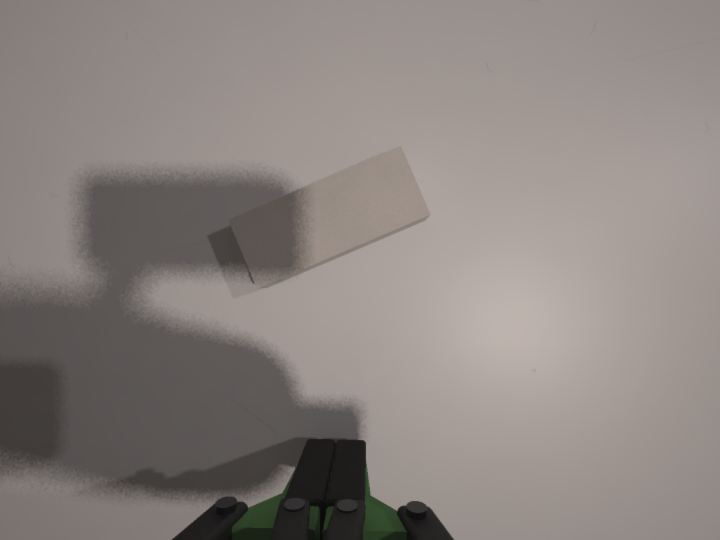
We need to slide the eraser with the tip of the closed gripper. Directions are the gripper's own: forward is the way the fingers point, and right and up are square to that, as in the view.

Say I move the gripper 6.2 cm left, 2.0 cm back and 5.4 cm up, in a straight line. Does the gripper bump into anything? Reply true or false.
false
